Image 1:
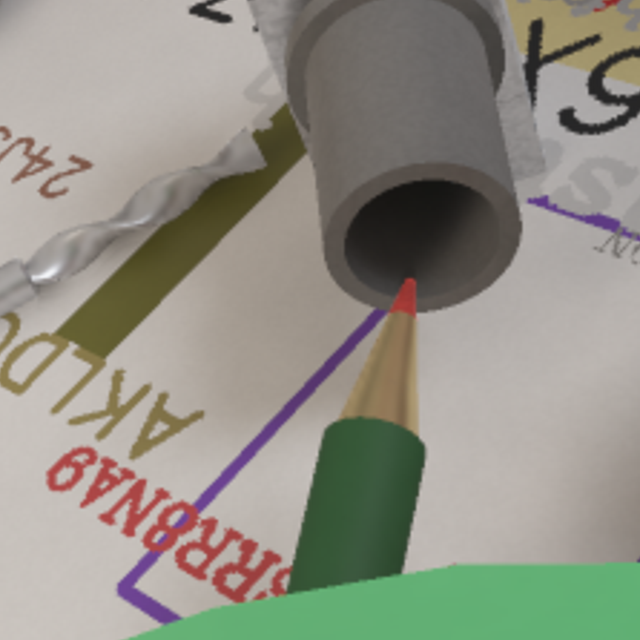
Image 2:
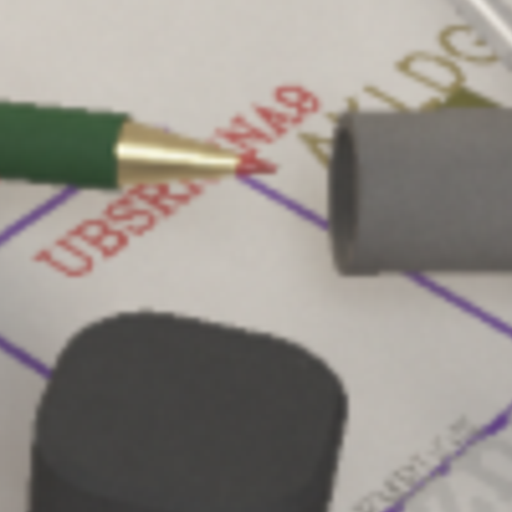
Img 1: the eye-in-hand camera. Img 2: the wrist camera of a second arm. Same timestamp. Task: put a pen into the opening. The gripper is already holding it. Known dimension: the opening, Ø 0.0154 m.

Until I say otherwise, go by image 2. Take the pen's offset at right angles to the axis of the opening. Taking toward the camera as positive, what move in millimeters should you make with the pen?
-0.8 mm

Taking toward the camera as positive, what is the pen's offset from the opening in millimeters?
0.8 mm

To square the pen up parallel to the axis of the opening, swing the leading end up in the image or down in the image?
up

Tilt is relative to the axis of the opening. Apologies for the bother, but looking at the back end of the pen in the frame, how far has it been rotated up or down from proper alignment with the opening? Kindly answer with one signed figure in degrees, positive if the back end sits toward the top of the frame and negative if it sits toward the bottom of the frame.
+7°

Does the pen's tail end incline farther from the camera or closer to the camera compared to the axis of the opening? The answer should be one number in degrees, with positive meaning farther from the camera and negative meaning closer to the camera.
+18

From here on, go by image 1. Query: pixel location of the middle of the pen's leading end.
[410, 281]

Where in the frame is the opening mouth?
[422, 241]

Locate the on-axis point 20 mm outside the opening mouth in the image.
[445, 387]

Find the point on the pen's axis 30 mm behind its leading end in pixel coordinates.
[349, 557]

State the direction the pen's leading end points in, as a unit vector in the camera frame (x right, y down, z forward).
[0.24, -0.87, 0.42]

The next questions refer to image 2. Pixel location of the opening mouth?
[343, 193]

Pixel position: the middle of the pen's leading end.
[277, 168]

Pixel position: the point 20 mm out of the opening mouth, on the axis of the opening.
[175, 195]

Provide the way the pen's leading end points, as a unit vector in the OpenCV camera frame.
[0.96, 0.14, -0.25]

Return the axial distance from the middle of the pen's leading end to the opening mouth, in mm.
8.0 mm

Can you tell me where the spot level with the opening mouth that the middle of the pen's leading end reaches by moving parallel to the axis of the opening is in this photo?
[344, 167]

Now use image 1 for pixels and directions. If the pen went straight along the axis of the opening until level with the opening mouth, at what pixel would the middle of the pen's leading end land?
[402, 224]

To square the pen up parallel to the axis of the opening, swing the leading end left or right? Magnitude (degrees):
left, 17°

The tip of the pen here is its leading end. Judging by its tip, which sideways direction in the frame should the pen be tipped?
Left

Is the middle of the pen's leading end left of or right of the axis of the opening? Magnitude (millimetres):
left, 1.7 mm

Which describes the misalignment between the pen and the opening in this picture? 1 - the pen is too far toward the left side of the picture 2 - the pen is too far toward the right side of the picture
1
